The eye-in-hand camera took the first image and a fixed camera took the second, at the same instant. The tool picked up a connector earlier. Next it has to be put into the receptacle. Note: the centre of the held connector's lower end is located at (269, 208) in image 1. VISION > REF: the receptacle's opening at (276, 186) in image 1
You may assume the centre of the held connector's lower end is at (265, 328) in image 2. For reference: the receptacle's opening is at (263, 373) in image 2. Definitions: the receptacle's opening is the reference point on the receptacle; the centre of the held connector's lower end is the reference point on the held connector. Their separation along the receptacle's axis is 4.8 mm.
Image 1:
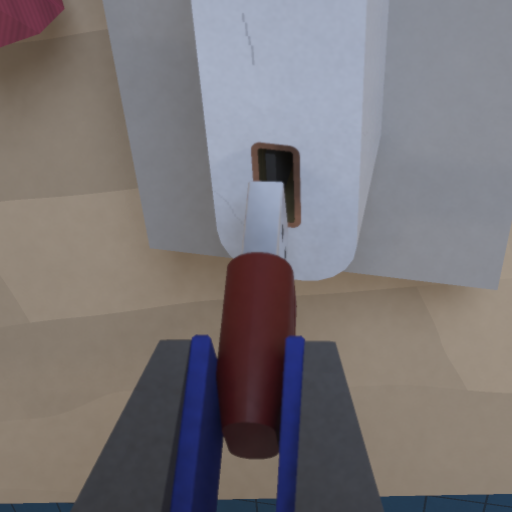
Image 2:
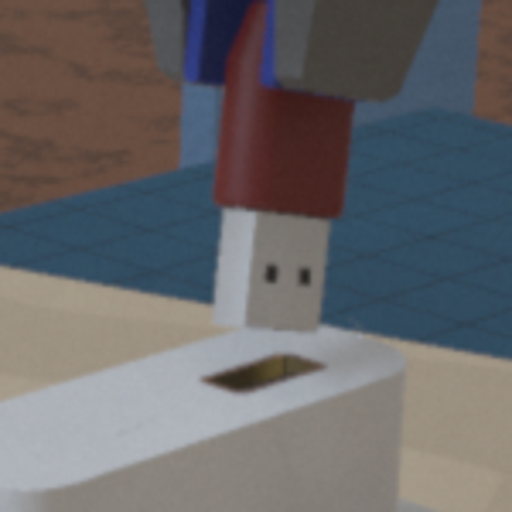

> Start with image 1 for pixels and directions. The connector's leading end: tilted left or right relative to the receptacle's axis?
Left

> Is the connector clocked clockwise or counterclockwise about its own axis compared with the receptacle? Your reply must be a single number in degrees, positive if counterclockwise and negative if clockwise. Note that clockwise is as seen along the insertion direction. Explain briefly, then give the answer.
Across its leading end, its midline runs from (252, 208) to (286, 208)
Matched to the receptacle, that would run from (252, 208) to (286, 208)
So it's rolled about 0°
Answer: 0

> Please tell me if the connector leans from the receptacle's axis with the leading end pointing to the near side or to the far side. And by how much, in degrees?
12 degrees to the near side

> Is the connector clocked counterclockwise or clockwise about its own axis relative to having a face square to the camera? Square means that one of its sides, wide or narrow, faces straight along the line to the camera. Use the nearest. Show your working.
Across its leading end, its midline runs from (252, 208) to (286, 208)
Square to the camera, that would run from (252, 206) to (286, 209)
So it's rolled about 7° counterclockwise
Answer: Counterclockwise

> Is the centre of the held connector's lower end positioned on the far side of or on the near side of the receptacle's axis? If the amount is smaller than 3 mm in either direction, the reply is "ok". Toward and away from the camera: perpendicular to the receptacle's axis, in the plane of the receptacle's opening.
ok
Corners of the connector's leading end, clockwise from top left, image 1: (248, 180), (283, 180), (288, 234), (256, 233)
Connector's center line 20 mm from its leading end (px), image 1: (259, 341)
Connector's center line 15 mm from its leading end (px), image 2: (281, 182)
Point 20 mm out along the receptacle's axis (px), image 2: (272, 185)
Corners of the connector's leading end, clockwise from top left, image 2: (210, 323), (286, 329), (319, 333), (244, 328)
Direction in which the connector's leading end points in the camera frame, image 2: [-0.10, 0.99, 0.08]
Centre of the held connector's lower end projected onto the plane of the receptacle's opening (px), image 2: (263, 373)
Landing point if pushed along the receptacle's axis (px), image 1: (276, 186)
